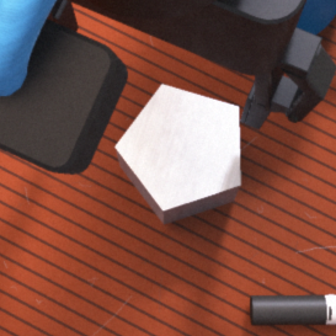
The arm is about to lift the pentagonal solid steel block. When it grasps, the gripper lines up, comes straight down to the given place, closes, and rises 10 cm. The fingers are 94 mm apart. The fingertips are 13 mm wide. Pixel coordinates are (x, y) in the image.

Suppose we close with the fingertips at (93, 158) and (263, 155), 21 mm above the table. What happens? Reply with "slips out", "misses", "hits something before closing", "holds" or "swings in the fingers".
holds
